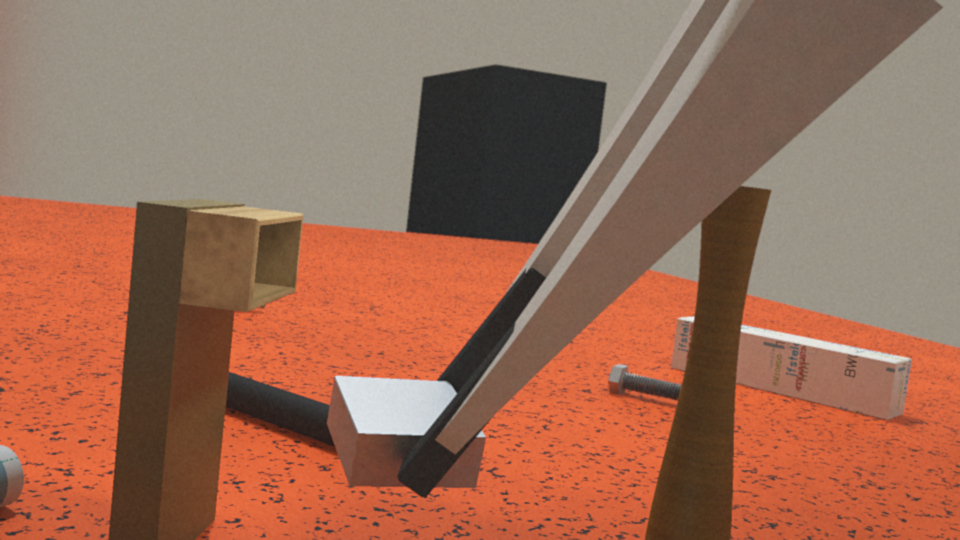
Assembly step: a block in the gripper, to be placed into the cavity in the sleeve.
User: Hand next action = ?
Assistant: Tilt the block's tail end 4 degrees down in the image and 24 degrees towards the camera, pivoting on its leading end. Turn it 10 degrees clockwise, as seen from its tail end. Move the block 33.8 mm up in the image and 3.7 mm away from the camera. Then slide it straight in.
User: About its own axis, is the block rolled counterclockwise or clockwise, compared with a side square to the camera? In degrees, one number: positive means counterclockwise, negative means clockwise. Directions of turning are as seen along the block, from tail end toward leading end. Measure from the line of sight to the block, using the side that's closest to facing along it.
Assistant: +26
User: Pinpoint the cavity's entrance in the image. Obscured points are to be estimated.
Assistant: (278, 259)
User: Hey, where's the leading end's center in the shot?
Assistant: (341, 428)
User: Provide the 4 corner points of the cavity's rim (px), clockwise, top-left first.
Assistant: (259, 225), (301, 219), (295, 287), (252, 304)
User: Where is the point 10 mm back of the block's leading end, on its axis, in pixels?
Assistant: (387, 429)
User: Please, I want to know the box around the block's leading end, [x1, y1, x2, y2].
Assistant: [326, 375, 357, 486]
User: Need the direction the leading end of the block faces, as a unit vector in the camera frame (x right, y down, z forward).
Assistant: [-0.94, -0.09, -0.33]
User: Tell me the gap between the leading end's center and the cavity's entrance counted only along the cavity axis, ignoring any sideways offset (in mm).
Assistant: 19.5
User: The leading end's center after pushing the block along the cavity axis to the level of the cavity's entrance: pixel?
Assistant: (250, 415)
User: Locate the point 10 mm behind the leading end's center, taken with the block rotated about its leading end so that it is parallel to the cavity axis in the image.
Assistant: (388, 434)
